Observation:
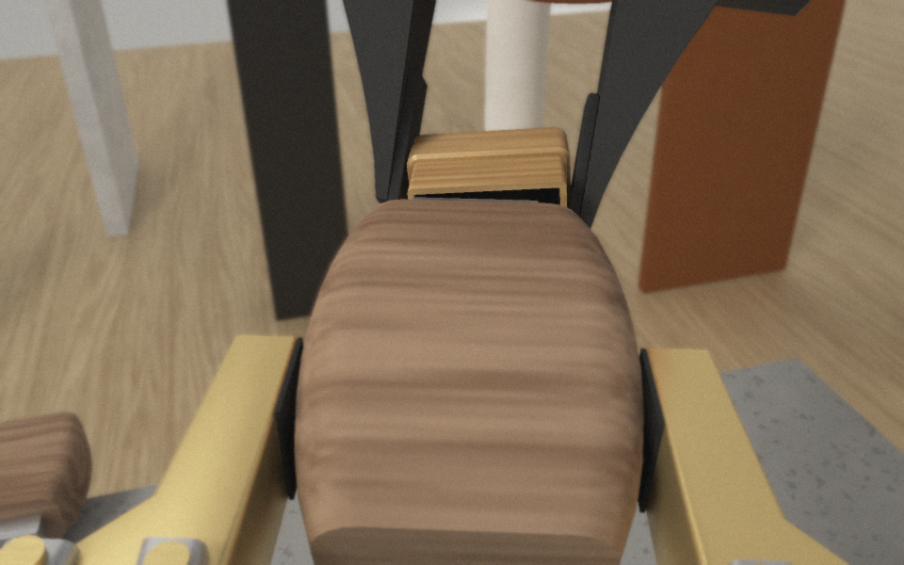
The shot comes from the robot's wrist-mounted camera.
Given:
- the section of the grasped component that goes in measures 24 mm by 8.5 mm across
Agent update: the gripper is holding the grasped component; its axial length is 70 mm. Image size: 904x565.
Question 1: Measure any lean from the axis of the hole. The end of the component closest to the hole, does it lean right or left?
It leans left.
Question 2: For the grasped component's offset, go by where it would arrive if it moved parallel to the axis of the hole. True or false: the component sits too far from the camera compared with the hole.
False
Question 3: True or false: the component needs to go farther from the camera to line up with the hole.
True
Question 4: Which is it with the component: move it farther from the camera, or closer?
Move it farther from the camera, 1 mm.
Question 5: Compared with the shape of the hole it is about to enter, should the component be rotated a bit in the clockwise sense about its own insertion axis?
No
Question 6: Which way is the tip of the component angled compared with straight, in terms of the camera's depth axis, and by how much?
Toward the camera, 13°
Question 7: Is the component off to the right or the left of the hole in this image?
The left
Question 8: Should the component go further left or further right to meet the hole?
right
